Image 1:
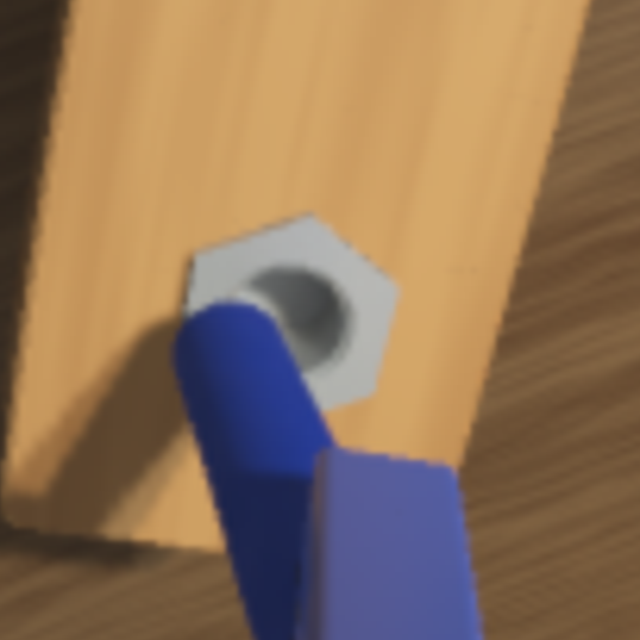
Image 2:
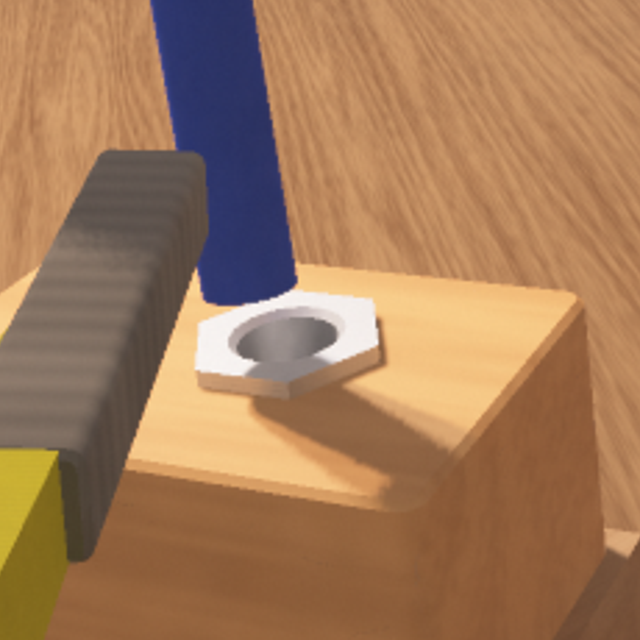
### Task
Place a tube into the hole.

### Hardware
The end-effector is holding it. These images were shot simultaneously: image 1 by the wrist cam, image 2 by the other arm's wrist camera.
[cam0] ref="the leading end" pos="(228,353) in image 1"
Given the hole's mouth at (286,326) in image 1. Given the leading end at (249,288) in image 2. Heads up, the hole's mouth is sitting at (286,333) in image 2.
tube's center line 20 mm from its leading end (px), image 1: (253,416)
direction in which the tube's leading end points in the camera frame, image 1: [-0.21, -0.50, 0.84]
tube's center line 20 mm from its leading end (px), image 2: (226,150)
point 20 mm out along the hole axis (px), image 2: (267,206)
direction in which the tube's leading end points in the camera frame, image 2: [0.12, 0.96, 0.25]
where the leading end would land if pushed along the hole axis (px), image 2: (261,358)
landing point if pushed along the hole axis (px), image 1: (225,319)
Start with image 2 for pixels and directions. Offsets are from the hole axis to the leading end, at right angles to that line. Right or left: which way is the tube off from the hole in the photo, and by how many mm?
Left, 4.1 mm
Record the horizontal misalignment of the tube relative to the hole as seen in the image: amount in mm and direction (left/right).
4.1 mm left
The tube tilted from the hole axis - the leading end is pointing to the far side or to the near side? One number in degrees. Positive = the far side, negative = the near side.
-7
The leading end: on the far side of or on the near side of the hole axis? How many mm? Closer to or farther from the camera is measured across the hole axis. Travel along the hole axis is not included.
6.5 mm to the near side
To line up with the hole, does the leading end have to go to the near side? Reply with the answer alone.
no
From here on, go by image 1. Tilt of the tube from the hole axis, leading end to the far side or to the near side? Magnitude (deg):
2° to the far side
